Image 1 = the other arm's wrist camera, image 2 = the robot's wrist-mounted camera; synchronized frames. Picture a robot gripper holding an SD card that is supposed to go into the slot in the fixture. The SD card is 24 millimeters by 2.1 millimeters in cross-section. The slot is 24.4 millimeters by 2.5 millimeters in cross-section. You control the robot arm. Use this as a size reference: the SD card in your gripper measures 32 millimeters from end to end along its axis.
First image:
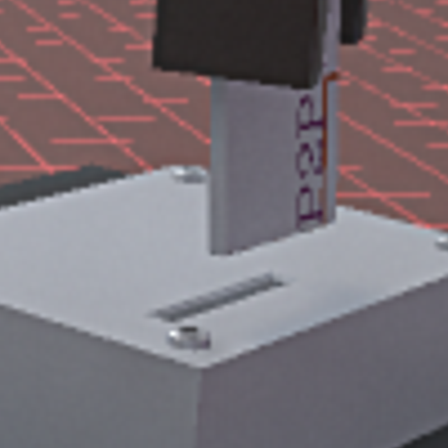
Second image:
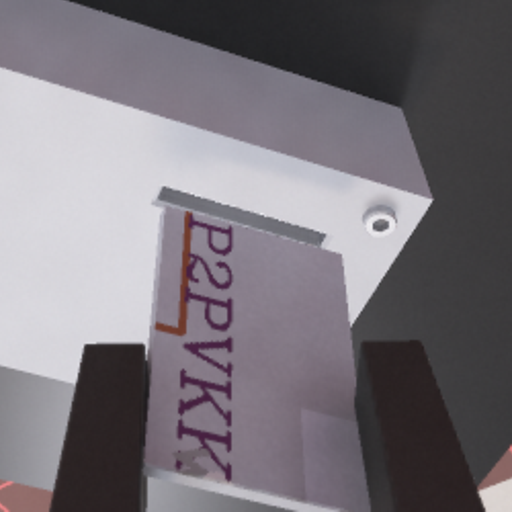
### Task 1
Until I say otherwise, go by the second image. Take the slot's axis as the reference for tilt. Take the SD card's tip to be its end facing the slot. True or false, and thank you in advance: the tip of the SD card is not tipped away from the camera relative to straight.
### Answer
True
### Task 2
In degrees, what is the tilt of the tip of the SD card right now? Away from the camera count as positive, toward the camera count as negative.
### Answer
-6°
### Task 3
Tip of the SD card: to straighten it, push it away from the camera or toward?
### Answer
Away
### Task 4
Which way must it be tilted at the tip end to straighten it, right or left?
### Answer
left
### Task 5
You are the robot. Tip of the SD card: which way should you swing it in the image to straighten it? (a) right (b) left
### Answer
b
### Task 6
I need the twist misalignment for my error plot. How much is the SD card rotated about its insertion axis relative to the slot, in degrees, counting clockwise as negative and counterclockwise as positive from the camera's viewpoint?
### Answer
2°
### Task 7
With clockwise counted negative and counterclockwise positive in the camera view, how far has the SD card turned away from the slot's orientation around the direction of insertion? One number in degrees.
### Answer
+2°
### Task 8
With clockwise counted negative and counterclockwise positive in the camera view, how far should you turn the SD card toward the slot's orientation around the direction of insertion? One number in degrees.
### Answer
-2°
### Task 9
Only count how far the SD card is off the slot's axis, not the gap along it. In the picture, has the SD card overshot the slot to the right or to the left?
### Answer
It has overshot to the right.
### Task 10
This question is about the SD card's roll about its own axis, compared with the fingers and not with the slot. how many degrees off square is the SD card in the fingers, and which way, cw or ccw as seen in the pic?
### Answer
20° cw
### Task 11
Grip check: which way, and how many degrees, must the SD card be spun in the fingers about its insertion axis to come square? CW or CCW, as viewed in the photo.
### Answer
CCW 20°
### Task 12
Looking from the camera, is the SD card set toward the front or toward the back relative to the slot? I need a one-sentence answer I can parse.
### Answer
It is set toward the front.
